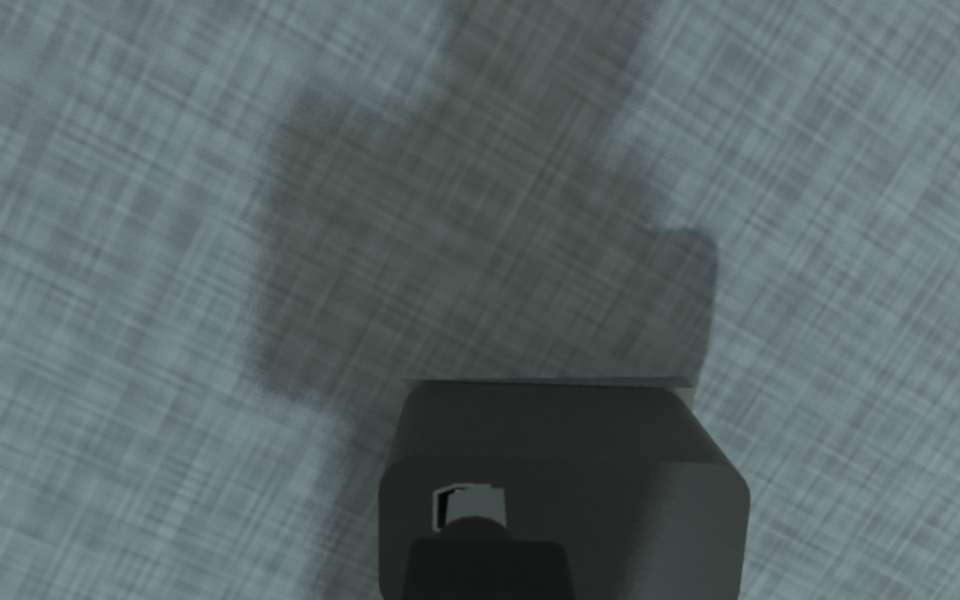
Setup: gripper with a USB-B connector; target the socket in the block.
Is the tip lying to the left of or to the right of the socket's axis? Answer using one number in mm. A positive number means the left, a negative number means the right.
-2

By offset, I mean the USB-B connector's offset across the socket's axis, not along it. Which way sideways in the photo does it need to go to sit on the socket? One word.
left

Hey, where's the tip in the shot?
(475, 514)

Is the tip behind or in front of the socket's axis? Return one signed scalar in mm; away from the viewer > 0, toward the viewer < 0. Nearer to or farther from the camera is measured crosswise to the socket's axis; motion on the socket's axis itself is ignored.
-7

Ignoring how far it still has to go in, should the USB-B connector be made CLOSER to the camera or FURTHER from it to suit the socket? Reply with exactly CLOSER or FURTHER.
FURTHER

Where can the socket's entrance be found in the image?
(461, 511)

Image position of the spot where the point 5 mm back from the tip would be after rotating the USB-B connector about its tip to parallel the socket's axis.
(474, 534)

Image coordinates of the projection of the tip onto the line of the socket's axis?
(458, 561)

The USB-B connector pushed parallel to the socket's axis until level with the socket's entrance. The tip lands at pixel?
(476, 469)

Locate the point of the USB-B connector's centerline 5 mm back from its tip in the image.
(474, 533)

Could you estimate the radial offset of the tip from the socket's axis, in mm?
7 mm
